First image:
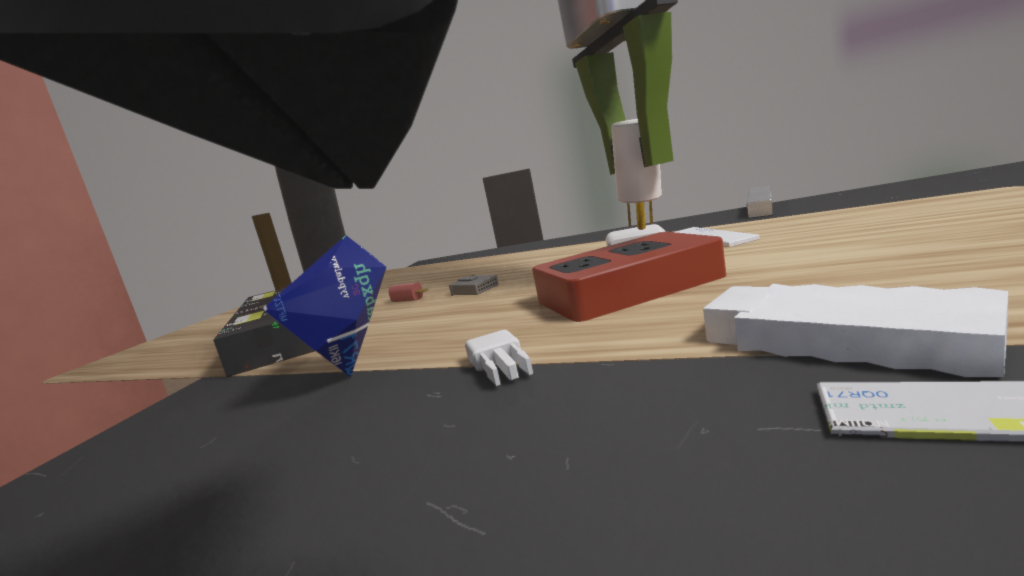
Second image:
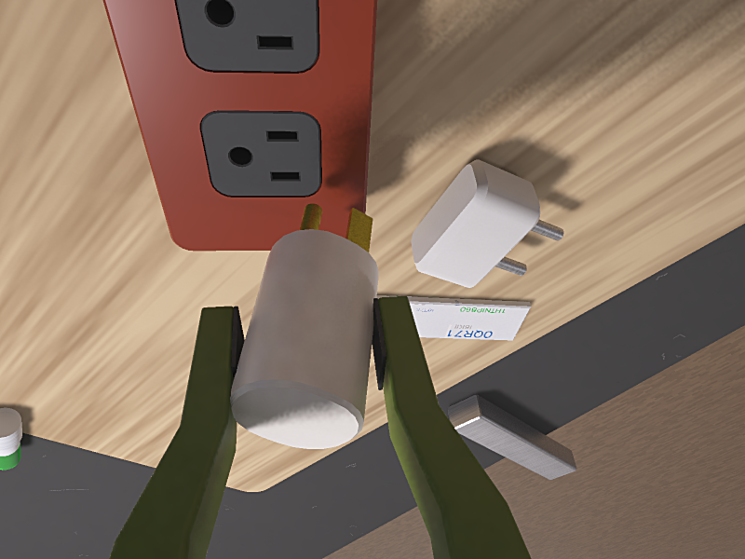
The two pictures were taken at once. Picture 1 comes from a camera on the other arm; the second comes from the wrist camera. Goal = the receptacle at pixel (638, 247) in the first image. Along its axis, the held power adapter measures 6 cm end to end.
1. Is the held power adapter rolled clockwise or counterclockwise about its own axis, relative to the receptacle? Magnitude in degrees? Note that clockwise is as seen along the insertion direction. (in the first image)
30.3° clockwise

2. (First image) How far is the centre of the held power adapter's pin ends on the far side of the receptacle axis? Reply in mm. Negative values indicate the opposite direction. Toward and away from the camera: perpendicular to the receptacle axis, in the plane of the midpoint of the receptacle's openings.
22.3

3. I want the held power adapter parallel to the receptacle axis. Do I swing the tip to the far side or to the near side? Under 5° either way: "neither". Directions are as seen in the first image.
near side

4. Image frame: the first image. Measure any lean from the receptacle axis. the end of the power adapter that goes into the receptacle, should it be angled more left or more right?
right

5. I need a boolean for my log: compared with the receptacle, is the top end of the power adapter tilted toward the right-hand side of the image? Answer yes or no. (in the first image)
yes

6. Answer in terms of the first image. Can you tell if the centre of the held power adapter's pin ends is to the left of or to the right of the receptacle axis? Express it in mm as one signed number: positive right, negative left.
3.1

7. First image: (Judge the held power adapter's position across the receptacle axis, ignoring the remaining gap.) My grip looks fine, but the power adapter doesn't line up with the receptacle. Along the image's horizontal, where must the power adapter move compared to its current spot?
To the left of it.
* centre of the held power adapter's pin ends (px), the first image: [641, 226]
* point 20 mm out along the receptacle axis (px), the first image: [633, 212]
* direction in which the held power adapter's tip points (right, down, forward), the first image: [0.15, 0.92, 0.36]
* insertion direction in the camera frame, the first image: [0.20, 0.95, 0.23]
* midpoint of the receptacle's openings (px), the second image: [264, 157]
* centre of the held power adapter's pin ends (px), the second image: [332, 219]
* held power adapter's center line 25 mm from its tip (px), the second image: [319, 289]
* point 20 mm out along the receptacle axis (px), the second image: [258, 209]
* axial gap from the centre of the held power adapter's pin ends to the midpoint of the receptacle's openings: 8.1 mm
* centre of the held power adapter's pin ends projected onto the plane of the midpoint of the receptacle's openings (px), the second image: [332, 199]
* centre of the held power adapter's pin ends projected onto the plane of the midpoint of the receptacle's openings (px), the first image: [643, 239]

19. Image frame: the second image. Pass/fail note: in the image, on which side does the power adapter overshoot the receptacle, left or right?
Right

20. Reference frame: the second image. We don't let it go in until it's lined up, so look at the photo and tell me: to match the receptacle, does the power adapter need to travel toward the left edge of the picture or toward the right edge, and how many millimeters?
Toward the left edge, 18.5 mm
